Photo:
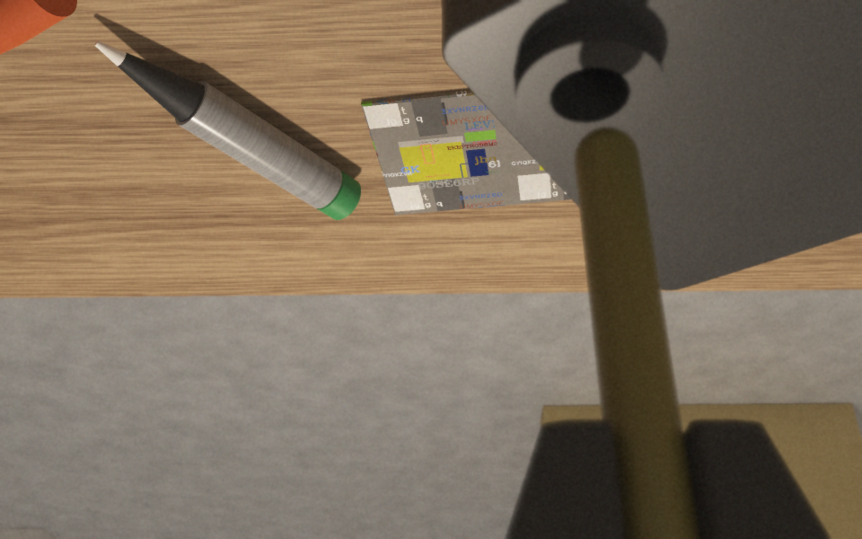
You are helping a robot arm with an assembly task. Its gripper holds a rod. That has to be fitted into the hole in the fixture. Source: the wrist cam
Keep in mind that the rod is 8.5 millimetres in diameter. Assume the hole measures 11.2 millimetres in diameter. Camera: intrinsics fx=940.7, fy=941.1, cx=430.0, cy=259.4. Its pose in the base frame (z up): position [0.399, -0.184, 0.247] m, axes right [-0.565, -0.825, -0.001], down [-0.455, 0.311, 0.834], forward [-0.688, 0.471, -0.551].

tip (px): (603, 135)
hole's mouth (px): (589, 96)
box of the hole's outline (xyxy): [550, 67, 630, 122]
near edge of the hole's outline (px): (586, 68)
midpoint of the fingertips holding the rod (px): (644, 434)
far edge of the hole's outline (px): (593, 122)
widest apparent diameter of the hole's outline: 81 px
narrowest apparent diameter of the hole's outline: 54 px
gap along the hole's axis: 7.6 mm
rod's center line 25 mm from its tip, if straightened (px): (624, 293)
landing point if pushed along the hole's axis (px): (597, 93)
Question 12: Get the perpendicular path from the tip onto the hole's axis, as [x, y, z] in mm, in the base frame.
[0.2, 1.1, 0.0]
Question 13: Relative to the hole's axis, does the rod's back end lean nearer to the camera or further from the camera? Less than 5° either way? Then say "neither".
neither
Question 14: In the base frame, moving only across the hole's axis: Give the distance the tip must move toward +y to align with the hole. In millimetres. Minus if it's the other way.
1.1
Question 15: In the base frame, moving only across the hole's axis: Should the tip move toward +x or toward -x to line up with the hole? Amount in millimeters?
+x, 0.2 mm
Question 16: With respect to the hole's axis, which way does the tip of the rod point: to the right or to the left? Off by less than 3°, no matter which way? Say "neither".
neither
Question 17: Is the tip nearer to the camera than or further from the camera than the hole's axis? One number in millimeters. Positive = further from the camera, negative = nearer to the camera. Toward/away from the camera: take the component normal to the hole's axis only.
-0.2
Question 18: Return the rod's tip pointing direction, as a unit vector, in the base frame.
[0.00, 0.00, -1.00]
